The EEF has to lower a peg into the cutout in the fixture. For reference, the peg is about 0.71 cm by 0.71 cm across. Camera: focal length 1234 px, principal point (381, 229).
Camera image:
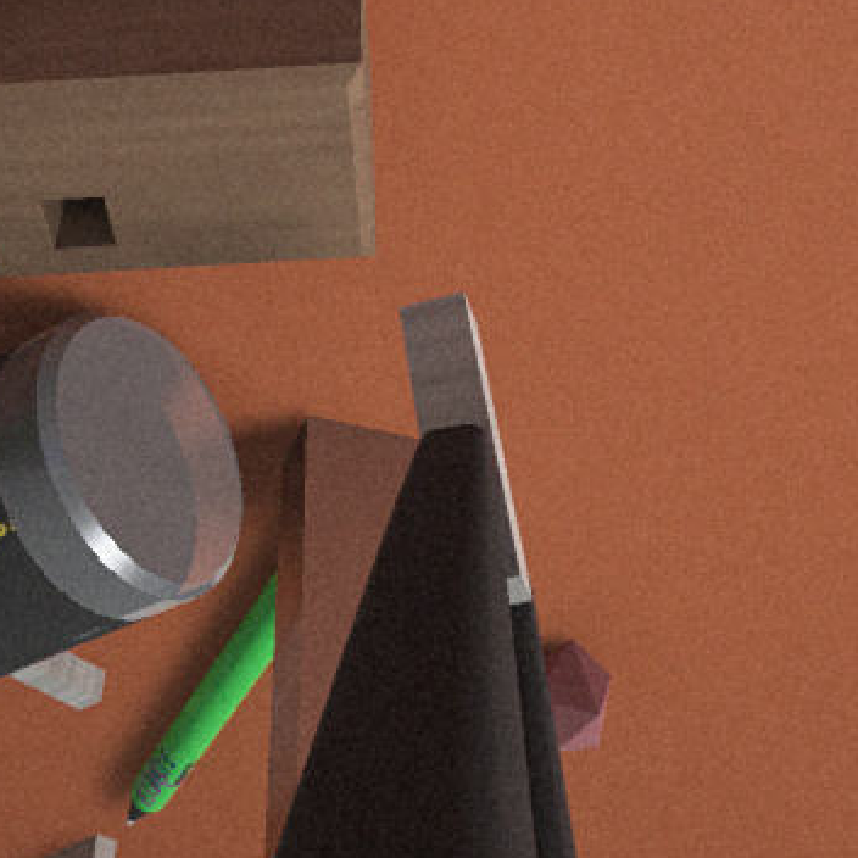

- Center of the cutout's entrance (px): (77, 224)
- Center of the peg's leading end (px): (438, 316)
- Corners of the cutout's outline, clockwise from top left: (38, 201), (102, 198), (115, 245), (53, 249)
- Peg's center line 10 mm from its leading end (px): (453, 398)
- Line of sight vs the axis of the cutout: 42.5°
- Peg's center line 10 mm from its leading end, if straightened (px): (444, 386)
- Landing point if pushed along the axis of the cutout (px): (429, 209)
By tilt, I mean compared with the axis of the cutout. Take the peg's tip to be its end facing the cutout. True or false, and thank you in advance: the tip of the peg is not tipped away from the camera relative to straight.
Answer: True
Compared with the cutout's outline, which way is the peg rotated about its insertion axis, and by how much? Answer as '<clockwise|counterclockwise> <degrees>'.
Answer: counterclockwise 12.4
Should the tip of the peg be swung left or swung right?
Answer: It should be swung right.
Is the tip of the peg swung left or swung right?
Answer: It's swung left.
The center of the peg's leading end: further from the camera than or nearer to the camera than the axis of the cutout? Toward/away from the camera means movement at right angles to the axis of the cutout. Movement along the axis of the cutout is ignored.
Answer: Nearer
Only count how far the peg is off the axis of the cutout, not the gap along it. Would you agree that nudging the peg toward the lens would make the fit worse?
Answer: Yes
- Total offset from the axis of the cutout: 41.7 mm
